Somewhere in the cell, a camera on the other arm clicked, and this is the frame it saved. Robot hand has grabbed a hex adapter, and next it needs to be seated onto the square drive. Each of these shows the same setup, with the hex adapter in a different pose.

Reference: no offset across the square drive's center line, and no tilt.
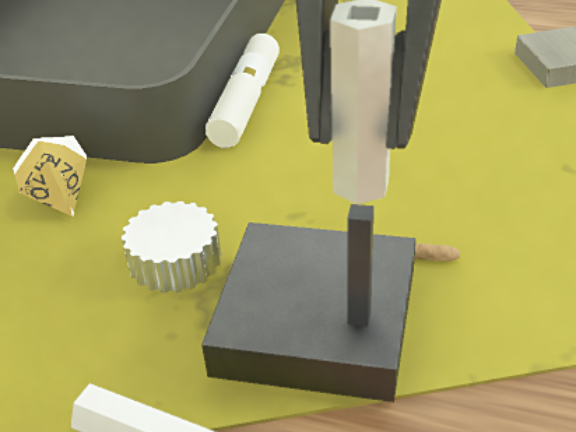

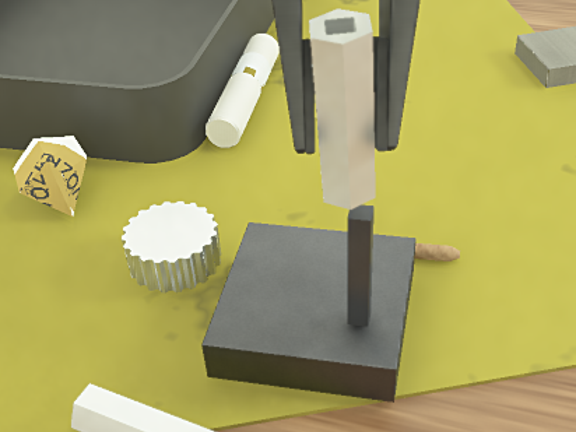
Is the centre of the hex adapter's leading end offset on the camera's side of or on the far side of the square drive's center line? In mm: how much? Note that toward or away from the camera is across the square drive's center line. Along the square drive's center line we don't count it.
far side, 1 mm

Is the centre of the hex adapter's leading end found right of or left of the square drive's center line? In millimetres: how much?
left, 3 mm

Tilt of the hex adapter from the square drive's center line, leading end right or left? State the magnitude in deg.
right, 2°

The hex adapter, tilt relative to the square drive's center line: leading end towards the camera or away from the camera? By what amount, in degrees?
away, 3°

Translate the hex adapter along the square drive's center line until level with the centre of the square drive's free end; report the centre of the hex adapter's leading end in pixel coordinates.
(348, 210)

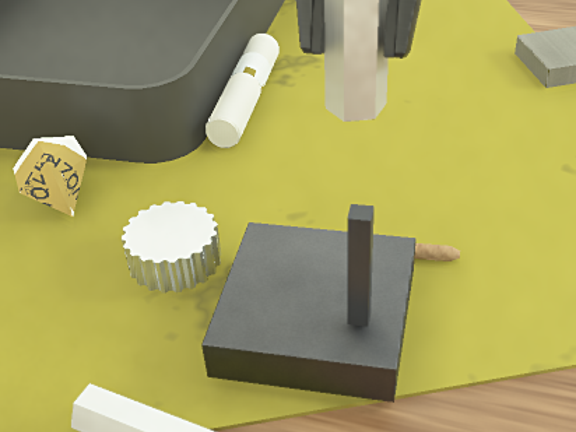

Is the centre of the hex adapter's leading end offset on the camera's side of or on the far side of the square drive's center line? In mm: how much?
far side, 10 mm

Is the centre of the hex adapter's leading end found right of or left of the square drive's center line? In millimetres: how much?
left, 2 mm

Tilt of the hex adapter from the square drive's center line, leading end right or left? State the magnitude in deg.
0°

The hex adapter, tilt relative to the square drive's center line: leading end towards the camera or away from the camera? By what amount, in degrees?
0°

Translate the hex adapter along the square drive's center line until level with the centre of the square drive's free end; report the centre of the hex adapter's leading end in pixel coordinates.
(355, 190)

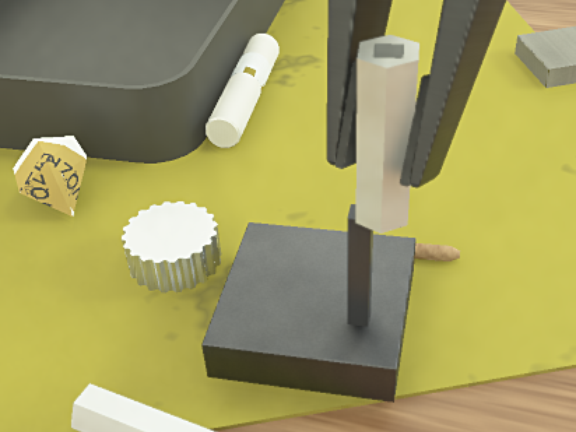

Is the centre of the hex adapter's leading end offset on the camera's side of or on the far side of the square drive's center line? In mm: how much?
camera's side, 1 mm

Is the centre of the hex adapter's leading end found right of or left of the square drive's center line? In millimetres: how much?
right, 6 mm

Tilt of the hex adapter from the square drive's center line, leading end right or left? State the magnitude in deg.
0°

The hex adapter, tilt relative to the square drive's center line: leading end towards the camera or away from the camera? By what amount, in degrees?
0°

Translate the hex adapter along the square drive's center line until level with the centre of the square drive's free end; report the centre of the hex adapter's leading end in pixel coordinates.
(382, 216)
